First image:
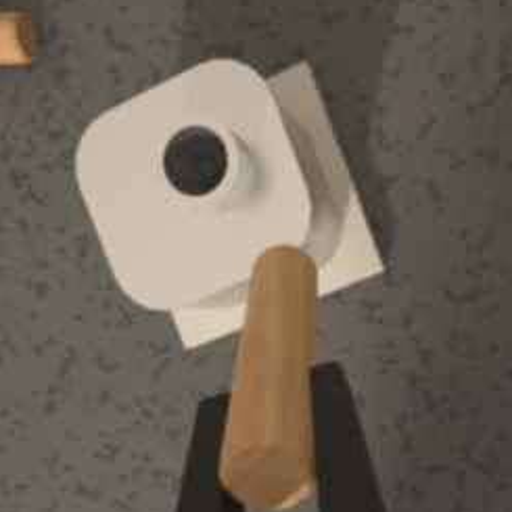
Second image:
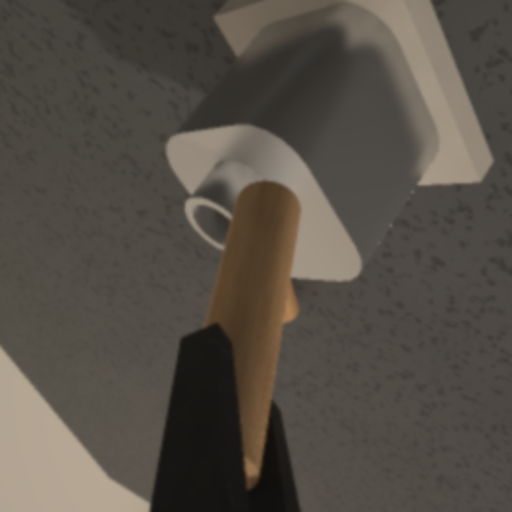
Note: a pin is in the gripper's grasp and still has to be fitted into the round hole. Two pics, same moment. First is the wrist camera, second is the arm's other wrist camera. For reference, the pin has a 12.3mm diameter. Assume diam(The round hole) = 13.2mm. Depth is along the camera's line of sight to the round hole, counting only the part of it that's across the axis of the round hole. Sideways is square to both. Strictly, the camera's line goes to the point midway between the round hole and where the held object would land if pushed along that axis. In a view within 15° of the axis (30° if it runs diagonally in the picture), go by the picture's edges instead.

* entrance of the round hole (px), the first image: (195, 161)
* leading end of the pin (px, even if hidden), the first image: (285, 273)
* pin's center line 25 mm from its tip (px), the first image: (279, 339)
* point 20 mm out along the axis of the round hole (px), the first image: (154, 139)
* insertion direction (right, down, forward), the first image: [0.21, -0.14, 0.97]
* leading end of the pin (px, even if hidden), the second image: (268, 205)
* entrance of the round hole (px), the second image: (217, 226)
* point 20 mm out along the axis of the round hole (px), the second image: (166, 293)
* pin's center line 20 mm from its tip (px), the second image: (253, 278)
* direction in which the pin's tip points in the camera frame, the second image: [0.14, -0.78, 0.61]
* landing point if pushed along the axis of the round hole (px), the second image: (279, 190)
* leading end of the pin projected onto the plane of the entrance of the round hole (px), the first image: (289, 274)

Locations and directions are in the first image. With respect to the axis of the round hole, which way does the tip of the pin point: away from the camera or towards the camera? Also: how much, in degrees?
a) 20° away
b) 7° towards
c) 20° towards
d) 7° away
a

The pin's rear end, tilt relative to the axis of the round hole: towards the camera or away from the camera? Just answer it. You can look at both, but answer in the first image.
towards

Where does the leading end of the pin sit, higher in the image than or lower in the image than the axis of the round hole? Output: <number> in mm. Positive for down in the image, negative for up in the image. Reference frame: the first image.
13

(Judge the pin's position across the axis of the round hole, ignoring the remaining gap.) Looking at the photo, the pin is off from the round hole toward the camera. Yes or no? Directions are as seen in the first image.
Yes

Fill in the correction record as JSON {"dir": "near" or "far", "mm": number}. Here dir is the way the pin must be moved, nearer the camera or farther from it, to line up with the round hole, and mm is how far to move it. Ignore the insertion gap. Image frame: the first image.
{"dir": "far", "mm": 25}

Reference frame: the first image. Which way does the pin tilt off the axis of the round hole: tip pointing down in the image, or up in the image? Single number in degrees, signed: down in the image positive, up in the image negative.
-21

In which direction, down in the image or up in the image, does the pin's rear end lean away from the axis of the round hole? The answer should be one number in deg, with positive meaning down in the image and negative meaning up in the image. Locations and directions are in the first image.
21
